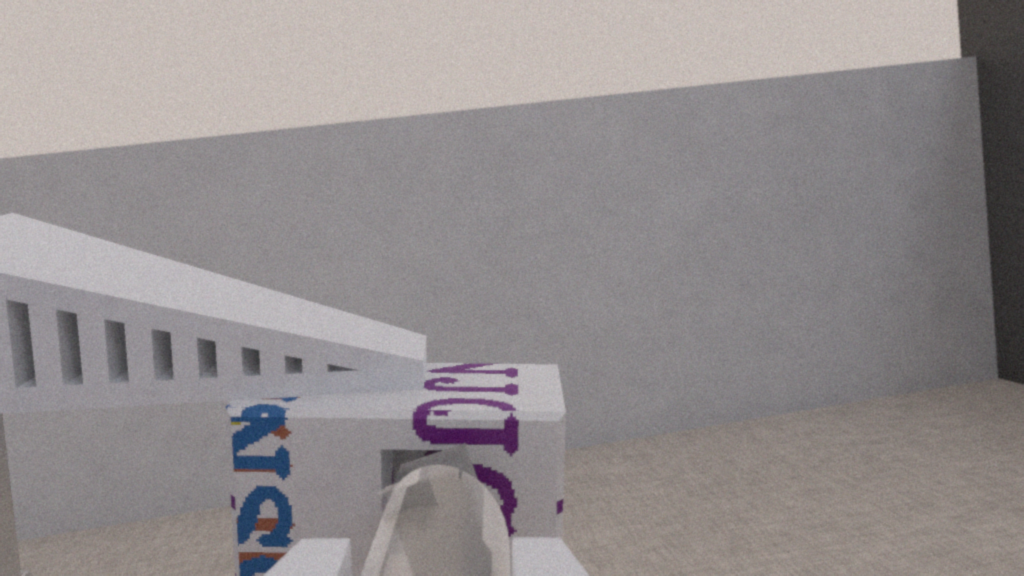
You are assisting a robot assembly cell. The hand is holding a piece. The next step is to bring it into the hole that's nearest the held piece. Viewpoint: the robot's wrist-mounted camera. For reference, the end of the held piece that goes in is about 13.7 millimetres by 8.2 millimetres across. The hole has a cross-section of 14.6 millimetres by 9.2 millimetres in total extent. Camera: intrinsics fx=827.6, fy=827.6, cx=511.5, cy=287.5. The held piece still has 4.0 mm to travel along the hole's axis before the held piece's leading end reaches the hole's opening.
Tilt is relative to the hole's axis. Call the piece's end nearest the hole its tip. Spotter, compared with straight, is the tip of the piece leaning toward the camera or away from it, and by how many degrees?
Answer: Away from the camera, 6°
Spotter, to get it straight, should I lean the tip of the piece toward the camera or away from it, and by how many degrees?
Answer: Toward the camera, 6°
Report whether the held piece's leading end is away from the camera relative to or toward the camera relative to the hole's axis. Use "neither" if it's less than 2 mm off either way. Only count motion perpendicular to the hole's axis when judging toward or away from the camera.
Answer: toward
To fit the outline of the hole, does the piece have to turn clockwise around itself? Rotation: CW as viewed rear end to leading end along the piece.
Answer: yes
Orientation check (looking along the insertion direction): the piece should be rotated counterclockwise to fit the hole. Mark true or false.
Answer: False
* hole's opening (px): (417, 503)
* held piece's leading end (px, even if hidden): (451, 503)
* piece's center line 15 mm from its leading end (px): (443, 554)
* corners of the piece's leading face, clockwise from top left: (403, 464), (464, 444), (498, 542), (438, 562)
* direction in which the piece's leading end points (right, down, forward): [-0.02, -0.09, 1.00]
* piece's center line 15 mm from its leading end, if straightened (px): (440, 569)
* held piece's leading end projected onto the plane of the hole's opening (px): (453, 489)
